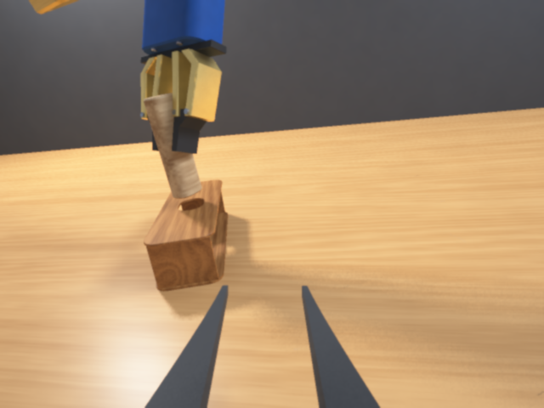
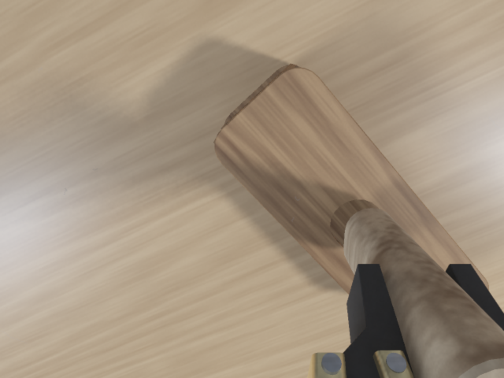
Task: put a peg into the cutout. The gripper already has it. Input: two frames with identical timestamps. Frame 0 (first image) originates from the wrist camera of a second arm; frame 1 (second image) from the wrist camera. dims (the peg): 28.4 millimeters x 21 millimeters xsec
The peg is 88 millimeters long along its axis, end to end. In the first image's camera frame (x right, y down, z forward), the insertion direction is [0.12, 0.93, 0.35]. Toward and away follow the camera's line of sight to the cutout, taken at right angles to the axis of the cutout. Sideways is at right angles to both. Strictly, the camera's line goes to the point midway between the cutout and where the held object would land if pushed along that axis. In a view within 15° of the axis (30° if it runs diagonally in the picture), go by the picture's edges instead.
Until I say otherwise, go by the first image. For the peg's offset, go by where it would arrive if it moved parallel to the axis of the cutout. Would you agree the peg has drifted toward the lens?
Yes
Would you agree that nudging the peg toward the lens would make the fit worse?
Yes
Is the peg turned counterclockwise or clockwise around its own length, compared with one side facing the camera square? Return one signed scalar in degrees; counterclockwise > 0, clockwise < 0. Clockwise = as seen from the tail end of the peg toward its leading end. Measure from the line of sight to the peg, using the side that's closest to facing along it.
+35.3
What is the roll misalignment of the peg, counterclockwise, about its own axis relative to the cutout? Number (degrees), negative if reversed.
-42.4
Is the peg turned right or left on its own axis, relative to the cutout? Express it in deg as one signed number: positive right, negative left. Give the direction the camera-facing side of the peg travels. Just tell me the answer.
-42.4
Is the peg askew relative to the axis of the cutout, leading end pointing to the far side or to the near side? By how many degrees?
0.8° to the far side
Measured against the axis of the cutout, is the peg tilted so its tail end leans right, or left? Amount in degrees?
3.3° left
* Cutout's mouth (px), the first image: (191, 204)
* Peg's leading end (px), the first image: (187, 193)
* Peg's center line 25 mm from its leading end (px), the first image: (180, 167)
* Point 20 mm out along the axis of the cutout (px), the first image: (186, 183)
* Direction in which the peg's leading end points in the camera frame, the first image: [0.17, 0.91, 0.38]
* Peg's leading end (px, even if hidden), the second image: (368, 238)
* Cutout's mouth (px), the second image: (361, 229)
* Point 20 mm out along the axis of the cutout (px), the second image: (374, 251)
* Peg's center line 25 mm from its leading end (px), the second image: (388, 267)
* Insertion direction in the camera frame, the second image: [0.02, -0.33, 0.95]
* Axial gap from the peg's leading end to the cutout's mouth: 11.4 mm
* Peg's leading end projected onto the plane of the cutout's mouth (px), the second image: (361, 226)
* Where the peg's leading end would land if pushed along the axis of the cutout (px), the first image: (190, 204)
